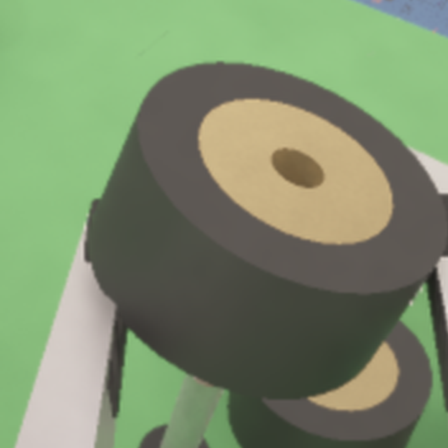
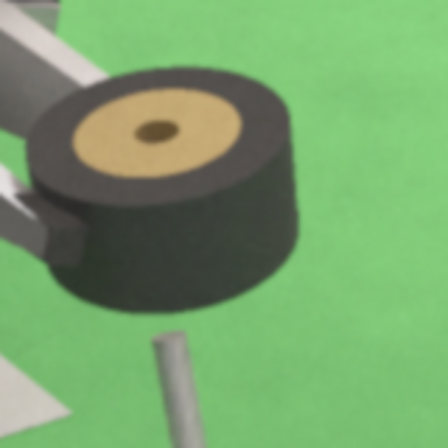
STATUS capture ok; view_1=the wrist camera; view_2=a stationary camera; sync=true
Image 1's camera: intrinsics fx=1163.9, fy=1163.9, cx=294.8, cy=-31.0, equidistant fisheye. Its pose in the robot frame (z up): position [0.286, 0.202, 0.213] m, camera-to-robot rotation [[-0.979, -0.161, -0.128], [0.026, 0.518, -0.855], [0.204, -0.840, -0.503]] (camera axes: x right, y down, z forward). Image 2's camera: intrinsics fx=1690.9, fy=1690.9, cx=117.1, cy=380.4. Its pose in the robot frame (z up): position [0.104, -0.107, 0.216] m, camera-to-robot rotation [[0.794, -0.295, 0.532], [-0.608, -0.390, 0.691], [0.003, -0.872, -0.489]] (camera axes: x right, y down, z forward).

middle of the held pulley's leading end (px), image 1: (236, 279)
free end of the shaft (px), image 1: (210, 367)
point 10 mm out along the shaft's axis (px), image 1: (220, 342)
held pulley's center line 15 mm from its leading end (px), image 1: (279, 201)
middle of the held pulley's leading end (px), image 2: (171, 241)
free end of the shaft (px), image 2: (168, 335)
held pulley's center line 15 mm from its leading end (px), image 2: (161, 164)
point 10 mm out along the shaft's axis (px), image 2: (158, 279)
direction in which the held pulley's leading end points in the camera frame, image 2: [0.13, 0.78, 0.62]
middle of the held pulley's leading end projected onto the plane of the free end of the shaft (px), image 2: (189, 339)
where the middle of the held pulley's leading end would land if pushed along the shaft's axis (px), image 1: (218, 326)
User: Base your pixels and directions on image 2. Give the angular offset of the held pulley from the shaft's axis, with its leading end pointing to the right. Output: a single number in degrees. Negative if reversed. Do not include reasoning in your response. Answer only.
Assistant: -2
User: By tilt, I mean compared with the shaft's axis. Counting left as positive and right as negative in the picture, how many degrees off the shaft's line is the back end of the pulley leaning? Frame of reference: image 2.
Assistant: -2°
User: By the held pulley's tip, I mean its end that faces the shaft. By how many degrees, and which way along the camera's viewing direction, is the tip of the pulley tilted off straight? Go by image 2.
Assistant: 24° away from the camera
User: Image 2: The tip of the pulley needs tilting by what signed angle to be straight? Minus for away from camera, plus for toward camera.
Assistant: +24°
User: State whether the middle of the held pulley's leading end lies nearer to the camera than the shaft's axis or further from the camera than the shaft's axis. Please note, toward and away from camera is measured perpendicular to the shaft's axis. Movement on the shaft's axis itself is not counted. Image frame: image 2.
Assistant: nearer
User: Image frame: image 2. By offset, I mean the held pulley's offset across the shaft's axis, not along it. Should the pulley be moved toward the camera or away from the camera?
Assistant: away from the camera
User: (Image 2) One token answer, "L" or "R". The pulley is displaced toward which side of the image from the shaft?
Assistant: R
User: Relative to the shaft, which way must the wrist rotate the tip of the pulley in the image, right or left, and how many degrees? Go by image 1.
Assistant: Right, 6 degrees
